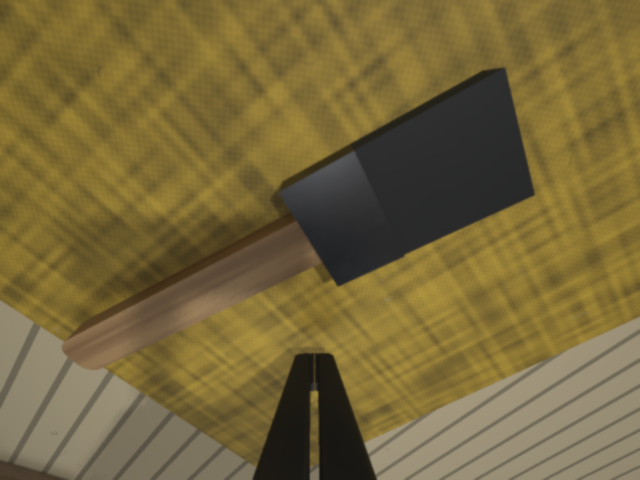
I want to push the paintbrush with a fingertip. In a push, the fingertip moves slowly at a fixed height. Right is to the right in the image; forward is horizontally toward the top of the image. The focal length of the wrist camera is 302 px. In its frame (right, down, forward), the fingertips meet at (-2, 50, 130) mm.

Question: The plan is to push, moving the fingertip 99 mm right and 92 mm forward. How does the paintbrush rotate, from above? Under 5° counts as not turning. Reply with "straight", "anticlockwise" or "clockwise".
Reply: straight
